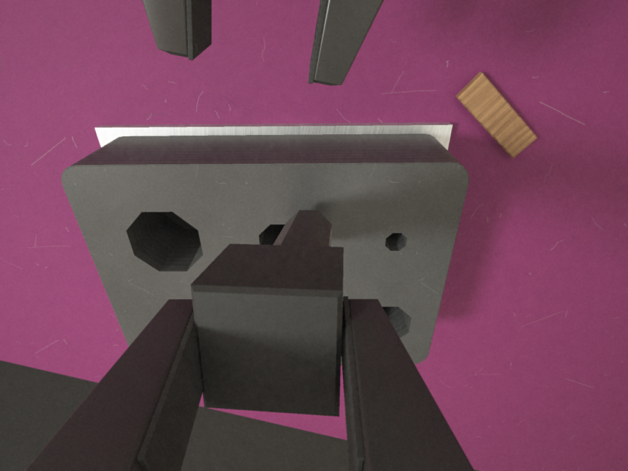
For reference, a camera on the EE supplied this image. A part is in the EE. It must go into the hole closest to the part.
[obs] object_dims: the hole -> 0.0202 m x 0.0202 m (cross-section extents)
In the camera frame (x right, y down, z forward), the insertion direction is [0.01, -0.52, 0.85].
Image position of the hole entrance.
[280, 242]

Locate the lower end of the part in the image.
[309, 231]

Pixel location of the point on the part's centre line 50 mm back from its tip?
[293, 279]

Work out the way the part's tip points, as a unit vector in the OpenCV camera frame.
[0.08, -0.30, 0.95]

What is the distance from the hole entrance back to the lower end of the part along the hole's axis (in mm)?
10.8 mm

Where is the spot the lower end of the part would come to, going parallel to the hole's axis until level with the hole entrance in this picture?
[309, 219]

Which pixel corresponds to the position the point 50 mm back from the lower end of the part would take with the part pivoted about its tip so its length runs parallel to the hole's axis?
[306, 312]

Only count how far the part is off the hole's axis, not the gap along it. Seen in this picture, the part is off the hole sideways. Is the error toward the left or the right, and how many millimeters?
Toward the right, 12.6 mm

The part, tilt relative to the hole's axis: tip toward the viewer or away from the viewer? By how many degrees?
Away, 13°

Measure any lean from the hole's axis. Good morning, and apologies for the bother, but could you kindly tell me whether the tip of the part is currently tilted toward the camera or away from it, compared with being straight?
Away

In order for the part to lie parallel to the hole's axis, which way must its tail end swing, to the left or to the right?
Right

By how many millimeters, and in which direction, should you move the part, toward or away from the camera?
14.3 mm away from the camera
